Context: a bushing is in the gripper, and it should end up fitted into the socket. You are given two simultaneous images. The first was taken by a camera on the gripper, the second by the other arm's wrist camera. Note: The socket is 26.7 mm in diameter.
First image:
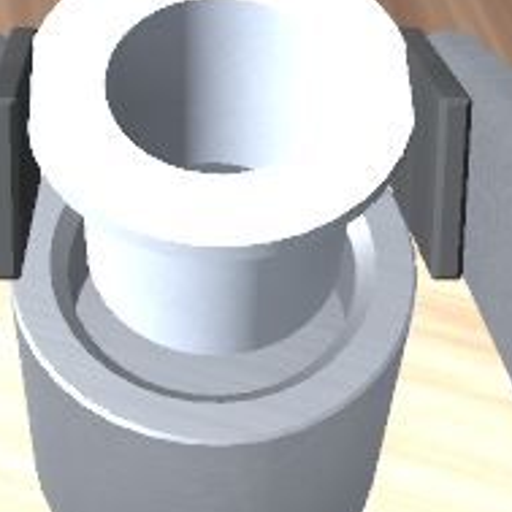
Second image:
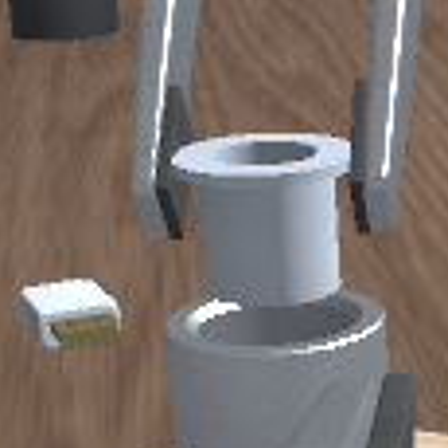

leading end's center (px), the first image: (214, 243)
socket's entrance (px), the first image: (212, 256)
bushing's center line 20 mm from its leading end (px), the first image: (218, 102)
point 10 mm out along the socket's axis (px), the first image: (215, 193)
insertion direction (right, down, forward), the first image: [0.01, 0.62, 0.79]
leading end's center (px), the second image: (273, 286)
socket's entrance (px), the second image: (274, 317)
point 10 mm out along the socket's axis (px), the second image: (269, 259)
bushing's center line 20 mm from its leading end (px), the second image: (265, 169)
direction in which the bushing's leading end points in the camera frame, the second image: [0.02, 0.92, 0.39]
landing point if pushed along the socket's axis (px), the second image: (275, 314)
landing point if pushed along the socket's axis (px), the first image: (213, 272)
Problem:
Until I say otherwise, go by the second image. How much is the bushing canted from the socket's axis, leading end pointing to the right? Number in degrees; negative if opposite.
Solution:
-1
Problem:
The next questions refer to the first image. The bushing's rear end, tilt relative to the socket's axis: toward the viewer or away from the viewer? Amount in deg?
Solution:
0°
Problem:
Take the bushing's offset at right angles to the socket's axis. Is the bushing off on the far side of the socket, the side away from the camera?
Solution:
No
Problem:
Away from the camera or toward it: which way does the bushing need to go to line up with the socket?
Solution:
away
